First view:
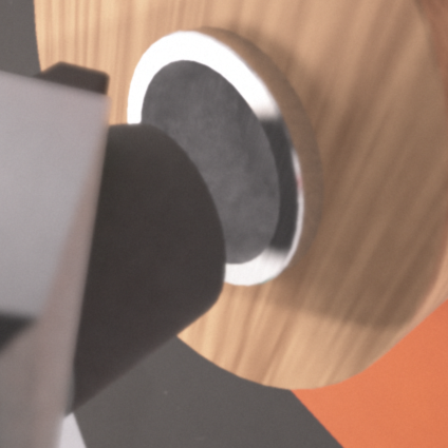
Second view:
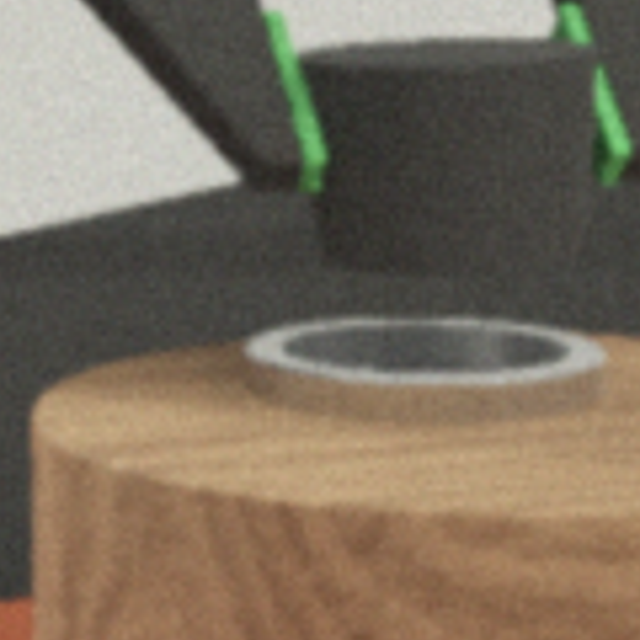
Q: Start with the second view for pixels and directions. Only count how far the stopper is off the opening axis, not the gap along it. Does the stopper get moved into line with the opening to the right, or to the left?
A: left

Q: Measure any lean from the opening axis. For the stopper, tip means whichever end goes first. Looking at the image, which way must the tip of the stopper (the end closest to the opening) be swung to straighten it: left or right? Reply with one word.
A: left

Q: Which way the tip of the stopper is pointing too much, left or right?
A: It points too much to the right.

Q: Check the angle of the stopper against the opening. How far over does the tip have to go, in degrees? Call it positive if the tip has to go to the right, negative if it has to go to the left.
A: -2°

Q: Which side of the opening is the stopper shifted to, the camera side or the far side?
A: The far side, 4.7 mm.

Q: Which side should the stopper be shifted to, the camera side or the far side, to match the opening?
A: The camera side, 4.7 mm.
